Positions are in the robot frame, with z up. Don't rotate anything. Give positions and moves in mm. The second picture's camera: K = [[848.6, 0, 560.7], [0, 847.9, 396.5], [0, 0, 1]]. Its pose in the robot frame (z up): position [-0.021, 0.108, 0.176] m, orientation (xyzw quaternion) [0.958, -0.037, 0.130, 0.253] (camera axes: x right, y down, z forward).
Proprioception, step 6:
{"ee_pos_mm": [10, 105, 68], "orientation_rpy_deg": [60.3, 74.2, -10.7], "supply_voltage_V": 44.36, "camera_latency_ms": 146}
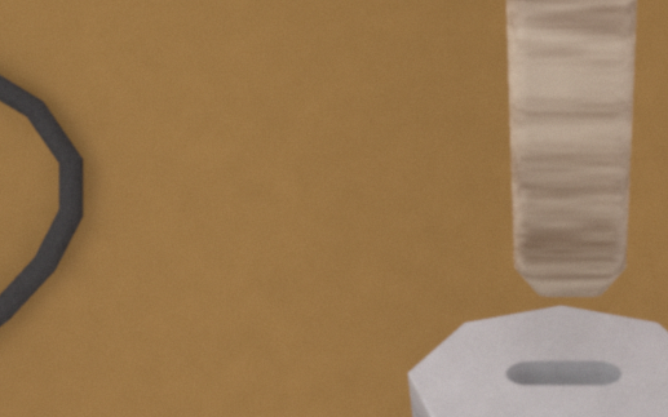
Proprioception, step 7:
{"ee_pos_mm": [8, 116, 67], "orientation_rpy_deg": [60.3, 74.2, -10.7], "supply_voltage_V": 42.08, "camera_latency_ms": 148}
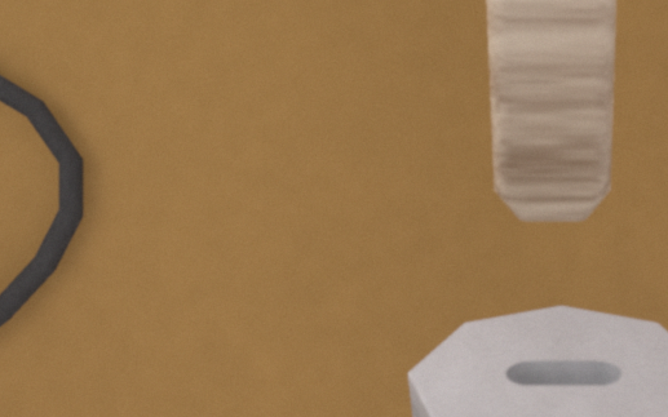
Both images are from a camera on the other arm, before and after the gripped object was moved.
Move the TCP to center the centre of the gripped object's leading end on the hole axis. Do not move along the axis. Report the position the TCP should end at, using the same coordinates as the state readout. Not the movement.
[10, 116, 67]
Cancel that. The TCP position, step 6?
[10, 105, 68]
